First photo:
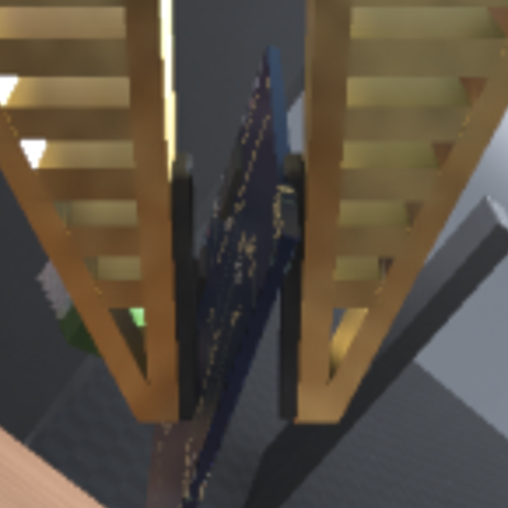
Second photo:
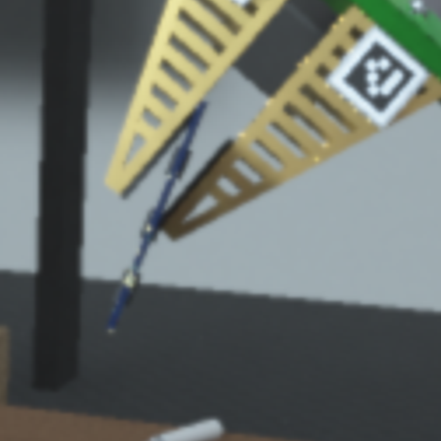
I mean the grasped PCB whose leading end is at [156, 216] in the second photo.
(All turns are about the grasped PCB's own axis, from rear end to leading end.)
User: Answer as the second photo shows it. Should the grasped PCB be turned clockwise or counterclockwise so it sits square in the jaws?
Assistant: clockwise
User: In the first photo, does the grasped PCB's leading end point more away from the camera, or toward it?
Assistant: away
